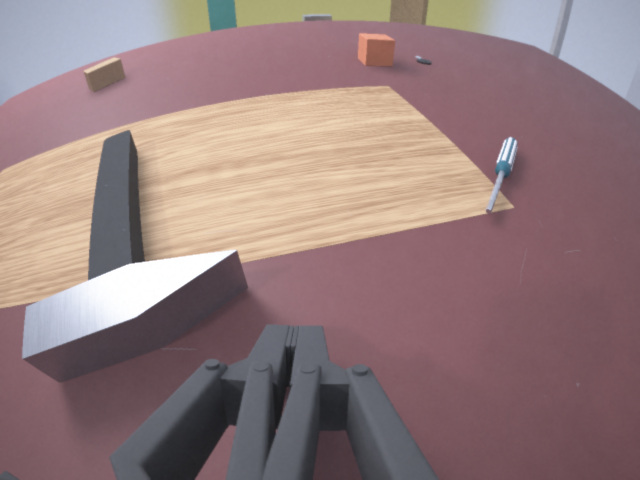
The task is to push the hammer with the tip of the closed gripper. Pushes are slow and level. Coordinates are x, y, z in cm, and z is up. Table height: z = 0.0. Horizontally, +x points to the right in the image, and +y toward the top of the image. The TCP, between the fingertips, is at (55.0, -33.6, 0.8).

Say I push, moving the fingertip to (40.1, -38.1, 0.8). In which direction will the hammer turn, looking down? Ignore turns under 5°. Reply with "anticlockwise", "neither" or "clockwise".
neither

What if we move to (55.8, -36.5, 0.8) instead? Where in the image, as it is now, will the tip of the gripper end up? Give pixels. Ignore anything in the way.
(315, 415)

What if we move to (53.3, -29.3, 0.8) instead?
(265, 263)

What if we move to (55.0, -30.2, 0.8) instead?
(297, 279)
